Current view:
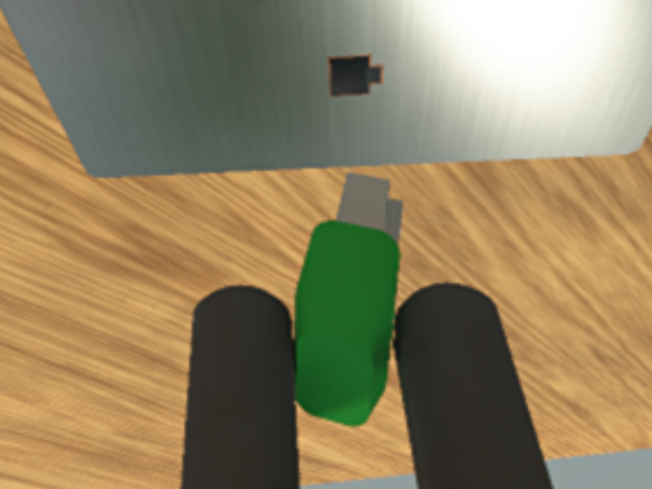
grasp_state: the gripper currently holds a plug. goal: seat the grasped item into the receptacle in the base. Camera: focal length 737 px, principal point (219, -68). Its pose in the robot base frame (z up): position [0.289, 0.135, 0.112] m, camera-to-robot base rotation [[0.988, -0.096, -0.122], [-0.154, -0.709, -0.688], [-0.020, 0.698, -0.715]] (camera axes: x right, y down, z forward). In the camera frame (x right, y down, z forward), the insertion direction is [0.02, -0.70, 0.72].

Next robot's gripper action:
Tilt the plug's tail end 12° right and 28° away from the camera, pivoting on its tip. Twist it 3° counterclockwise, as seen from its tail end. Move the plug 0.7 mm away from the camera. Then guide it straight in.
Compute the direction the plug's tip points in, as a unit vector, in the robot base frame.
[0.22, -0.45, -0.86]
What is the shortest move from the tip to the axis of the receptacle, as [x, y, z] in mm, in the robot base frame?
[0.0, -0.7, 0.0]
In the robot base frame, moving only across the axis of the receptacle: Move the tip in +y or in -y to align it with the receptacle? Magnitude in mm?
-y, 0.7 mm
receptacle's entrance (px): (349, 76)
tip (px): (366, 206)
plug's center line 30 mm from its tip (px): (335, 365)
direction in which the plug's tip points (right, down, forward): [0.30, -0.30, 0.90]
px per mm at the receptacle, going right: 5.6
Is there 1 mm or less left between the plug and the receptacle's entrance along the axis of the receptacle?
no
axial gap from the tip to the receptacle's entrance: 24.7 mm
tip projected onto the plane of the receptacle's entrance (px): (349, 74)
